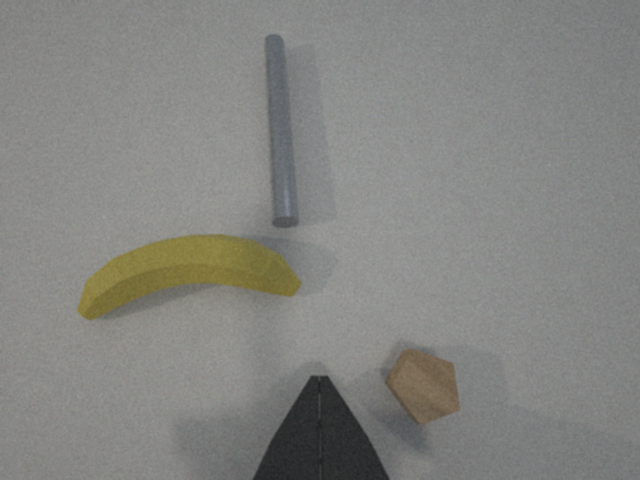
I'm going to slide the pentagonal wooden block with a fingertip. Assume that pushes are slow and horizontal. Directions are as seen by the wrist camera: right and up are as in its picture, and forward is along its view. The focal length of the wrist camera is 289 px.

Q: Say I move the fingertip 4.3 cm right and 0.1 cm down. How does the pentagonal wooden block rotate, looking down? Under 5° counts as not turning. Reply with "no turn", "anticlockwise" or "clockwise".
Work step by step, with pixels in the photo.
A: The push goes from [319, 383] to [403, 385].
In the photo, it goes mostly right.
The center of mass is at [421, 383].
The push's line passes through the center of mass.
Pushing right, through the center of mass, slides it with almost no turn.
Answer: no turn
